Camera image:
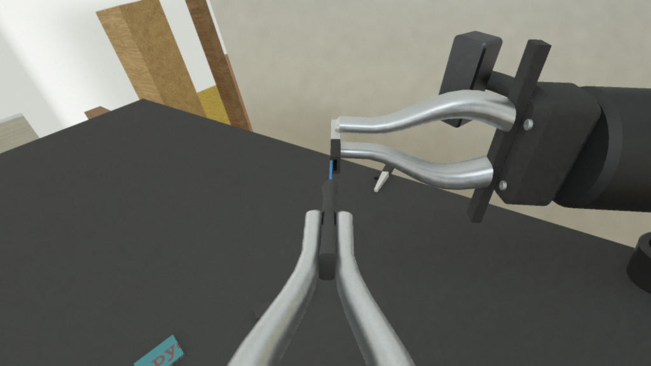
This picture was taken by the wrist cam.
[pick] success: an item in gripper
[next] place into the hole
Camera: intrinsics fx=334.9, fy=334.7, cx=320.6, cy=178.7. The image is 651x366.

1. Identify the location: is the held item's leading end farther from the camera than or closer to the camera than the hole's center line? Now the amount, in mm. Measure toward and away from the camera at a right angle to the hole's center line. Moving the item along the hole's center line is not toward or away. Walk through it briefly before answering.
Tip at (331, 164), hole at (335, 165)
Gap along the axis ≈ 9.9 mm
Pushed straight in, it lands at (331, 152)
Its miss has a component of 13.2 px closer to the camera
Scale that way ≈ 1.9 px/mm
Offset = 13.2 / 1.9 = 6.9 mm
Answer: 6.9 mm closer
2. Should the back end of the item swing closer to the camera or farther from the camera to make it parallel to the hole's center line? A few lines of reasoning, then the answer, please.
If it were straight, the item would be seen about 33° from end-on
It's seen about 37° from end-on
Its back end leans 37 - 33 = 4° farther from the camera, so its tip points closer to the camera
Answer: Closer
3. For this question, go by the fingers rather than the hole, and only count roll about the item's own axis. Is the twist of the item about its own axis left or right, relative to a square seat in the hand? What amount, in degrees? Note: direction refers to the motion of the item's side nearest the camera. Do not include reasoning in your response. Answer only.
0 degrees
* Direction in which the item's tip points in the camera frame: [0.05, -0.63, 0.77]
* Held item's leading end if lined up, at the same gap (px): (334, 178)
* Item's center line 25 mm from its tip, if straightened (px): (329, 202)
